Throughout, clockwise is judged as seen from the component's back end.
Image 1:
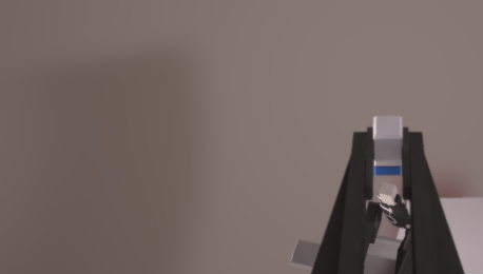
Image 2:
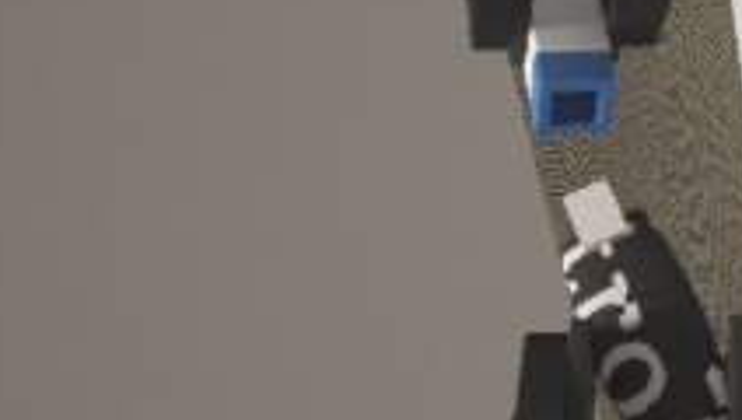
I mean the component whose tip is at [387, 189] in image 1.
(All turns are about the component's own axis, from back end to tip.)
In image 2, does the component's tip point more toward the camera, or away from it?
Away
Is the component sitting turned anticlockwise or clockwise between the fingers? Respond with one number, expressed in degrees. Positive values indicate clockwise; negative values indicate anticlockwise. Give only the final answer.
-13
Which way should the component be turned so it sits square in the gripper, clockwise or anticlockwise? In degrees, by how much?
Clockwise, 13°
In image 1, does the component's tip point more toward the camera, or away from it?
Toward
